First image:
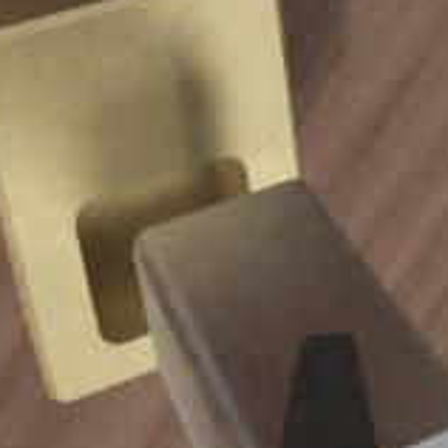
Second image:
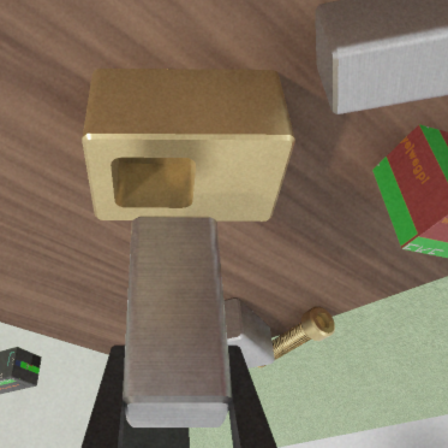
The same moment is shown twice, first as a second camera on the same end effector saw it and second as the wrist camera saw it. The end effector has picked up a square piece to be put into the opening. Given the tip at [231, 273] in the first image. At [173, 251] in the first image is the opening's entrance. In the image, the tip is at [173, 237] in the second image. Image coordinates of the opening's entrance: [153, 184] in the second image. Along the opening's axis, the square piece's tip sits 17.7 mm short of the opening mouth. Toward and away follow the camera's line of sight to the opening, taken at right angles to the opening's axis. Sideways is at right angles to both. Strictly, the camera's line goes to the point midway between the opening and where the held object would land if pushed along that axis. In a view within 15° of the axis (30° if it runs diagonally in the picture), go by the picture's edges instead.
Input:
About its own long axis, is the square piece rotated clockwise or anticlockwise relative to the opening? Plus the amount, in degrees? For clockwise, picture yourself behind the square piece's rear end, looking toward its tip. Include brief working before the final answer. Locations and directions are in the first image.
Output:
Across its tip, its midline runs from [151, 303] to [307, 245]
Matched to the opening, that would run from [151, 302] to [307, 246]
So it's rolled about 1° anticlockwise
=> 1° anticlockwise

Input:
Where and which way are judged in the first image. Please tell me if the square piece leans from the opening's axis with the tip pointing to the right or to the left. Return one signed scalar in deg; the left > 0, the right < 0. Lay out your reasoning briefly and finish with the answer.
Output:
Tip at [231, 273]
20 mm back along its center line: [284, 365]
If it were straight, that would be at [284, 365]
The difference has a component of 0.0 px to the left
At about 8.15 px/mm, that's 0.0 / 8.15 = 0.0 mm
Its rear end leans asin(0.0 / 20) = 0° that way
=> 0

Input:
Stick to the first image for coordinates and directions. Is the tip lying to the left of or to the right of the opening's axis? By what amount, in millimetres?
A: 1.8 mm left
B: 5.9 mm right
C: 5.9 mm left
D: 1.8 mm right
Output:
B

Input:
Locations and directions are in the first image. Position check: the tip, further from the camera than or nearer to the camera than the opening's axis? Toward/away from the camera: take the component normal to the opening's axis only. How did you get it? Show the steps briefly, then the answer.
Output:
The first image: tip at [231, 273], opening at [173, 251]
The second image: tip at [173, 237], opening at [153, 184]
Let g be the gap along the axis, d the offset away from the first image's camera, and s the offset to the right in the first image
s ≈ 5.9 mm
In the first image it looks 6.6 mm out along the axis: 0.62 g + 0.79 d - 0.02 s = 6.6
In the second image it looks 6.7 mm across the axis (right is positive): -0.96 d + 0.27 s = 6.7
Solving: g = 17.6 mm, d = -5.3 mm
=> Nearer
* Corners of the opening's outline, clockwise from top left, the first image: [69, 207], [244, 150], [265, 291], [102, 351]
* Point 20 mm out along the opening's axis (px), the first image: [214, 332]
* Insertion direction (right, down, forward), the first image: [-0.39, -0.34, 0.85]
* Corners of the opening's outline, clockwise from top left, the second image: [109, 157], [196, 157], [192, 208], [115, 207]
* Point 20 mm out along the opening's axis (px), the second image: [152, 236]
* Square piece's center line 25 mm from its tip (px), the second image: [175, 313]
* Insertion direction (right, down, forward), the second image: [0.00, -0.74, 0.67]
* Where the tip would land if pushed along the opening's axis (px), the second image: [173, 192]
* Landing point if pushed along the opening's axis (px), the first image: [193, 207]
